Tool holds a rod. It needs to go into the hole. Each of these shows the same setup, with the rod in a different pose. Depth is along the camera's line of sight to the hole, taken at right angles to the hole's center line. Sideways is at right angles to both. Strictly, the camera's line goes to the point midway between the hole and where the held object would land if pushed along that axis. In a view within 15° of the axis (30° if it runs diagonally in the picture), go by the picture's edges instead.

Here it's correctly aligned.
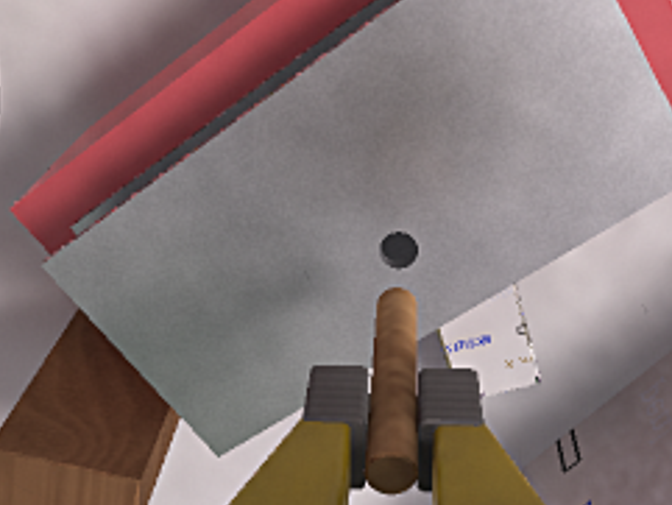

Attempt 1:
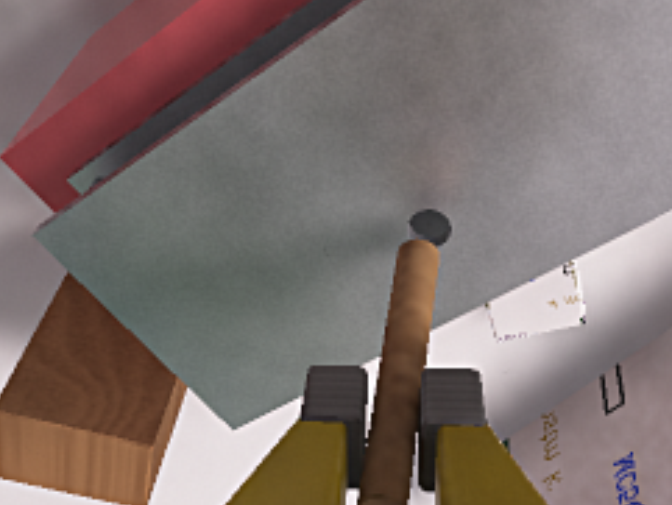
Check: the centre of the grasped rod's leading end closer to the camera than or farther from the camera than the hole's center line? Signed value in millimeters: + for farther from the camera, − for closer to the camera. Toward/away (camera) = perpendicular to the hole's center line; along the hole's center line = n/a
-0.2
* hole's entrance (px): (429, 229)
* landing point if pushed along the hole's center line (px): (421, 227)

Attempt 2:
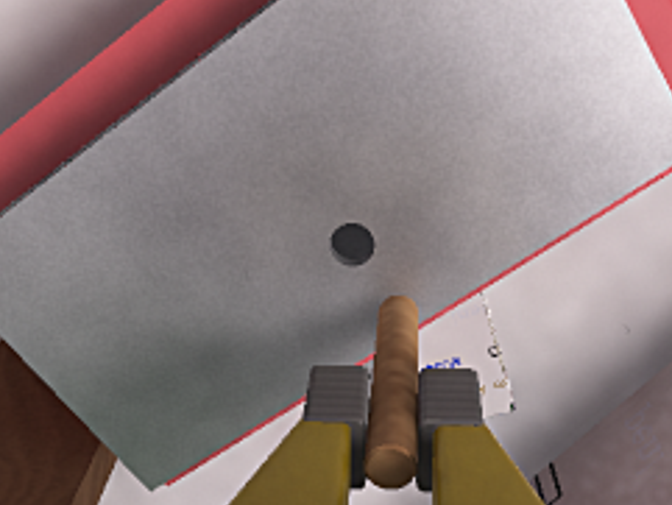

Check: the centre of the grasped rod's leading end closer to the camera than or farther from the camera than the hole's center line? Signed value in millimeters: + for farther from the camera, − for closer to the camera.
12.8
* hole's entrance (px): (352, 245)
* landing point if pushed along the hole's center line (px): (398, 312)

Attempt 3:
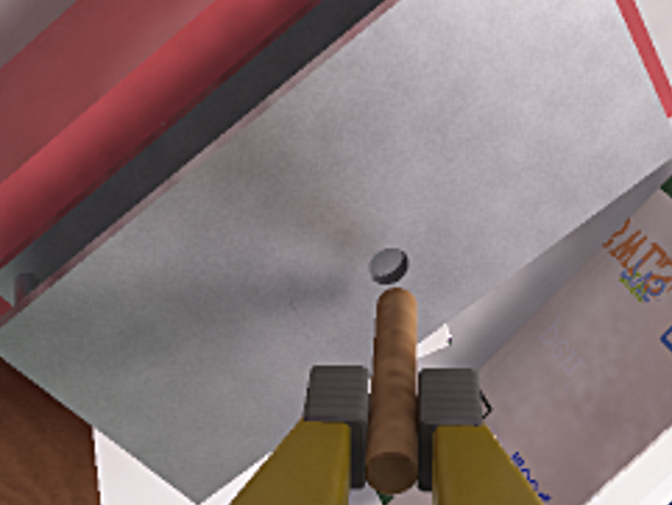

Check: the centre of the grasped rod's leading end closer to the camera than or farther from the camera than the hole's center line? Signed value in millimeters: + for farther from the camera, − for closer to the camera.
0.4
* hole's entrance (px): (388, 266)
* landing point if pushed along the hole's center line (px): (379, 274)

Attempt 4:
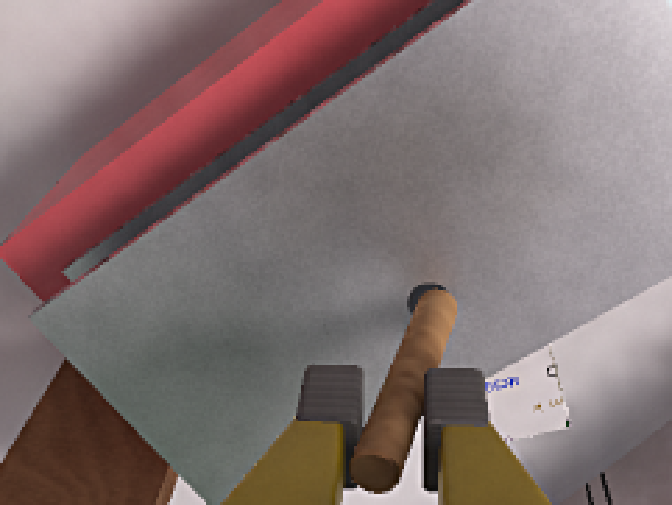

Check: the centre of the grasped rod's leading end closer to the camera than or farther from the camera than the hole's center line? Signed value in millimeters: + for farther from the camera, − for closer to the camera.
0.6
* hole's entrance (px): (429, 302)
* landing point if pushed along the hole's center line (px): (437, 305)

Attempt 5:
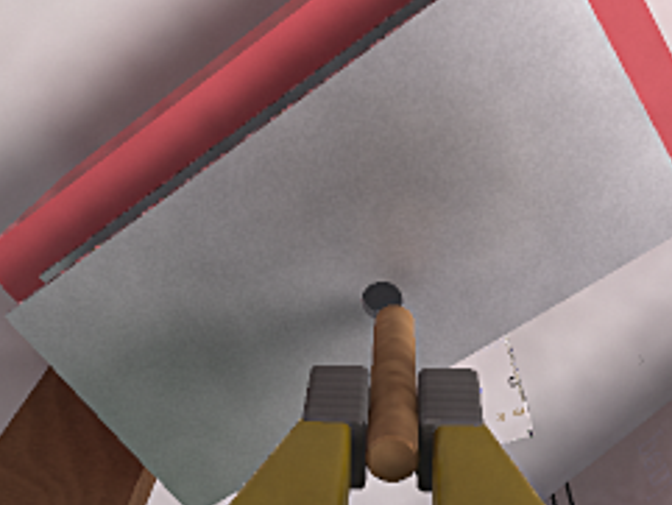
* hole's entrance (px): (382, 300)
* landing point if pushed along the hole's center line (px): (395, 301)

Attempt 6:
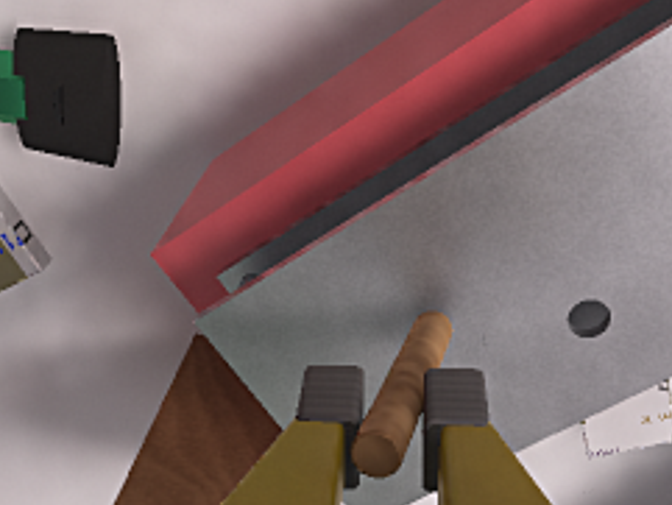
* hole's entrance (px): (589, 319)
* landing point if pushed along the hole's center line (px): (433, 317)

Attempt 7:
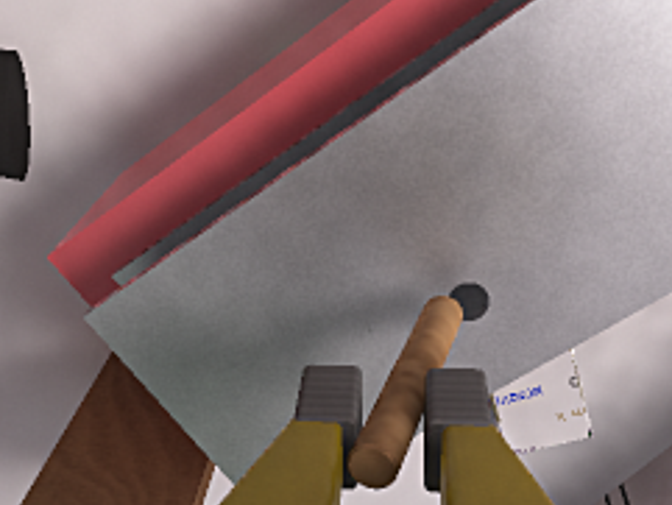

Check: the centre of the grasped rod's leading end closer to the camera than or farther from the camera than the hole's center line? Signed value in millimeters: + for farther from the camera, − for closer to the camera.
-2.1
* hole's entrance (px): (468, 302)
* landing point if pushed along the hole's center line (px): (442, 294)
